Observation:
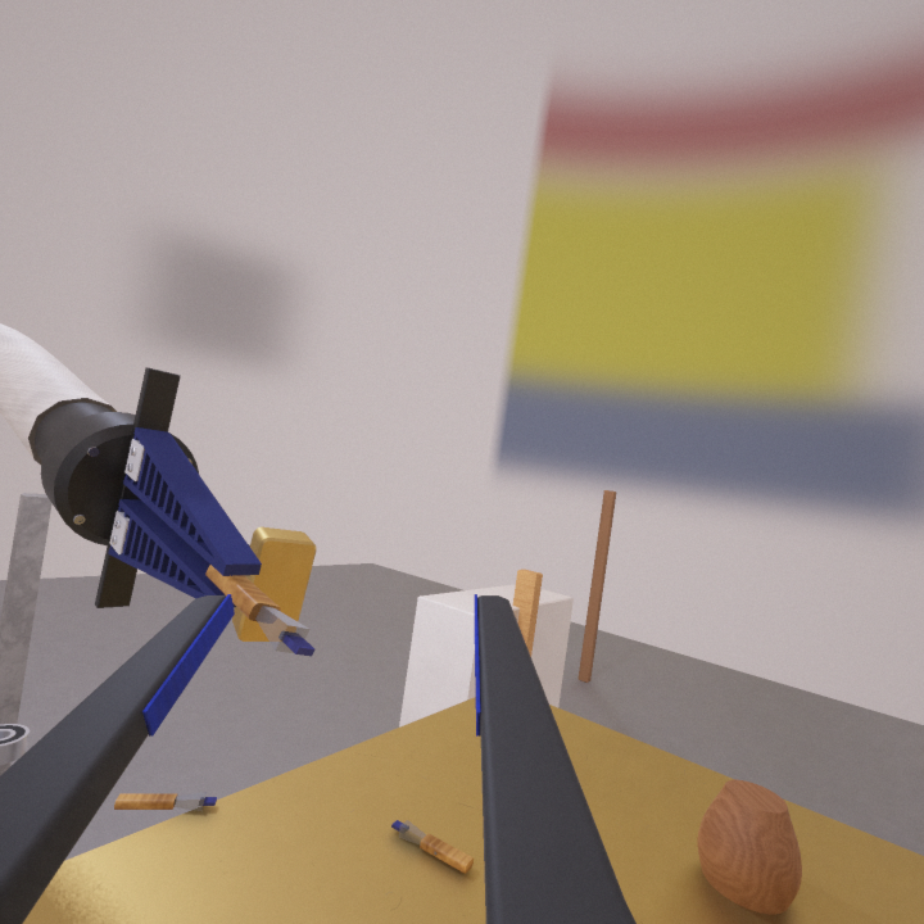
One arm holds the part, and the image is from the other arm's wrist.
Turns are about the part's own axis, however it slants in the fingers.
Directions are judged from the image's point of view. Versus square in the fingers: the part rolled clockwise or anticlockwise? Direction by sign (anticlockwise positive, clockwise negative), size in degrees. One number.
-15
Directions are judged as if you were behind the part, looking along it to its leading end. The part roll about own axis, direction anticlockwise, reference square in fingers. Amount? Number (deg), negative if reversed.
15
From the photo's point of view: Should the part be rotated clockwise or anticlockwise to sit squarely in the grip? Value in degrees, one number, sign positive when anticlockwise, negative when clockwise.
15
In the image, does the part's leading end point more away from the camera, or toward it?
Toward
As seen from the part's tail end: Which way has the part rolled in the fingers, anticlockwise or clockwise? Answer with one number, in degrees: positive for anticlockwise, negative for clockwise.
15
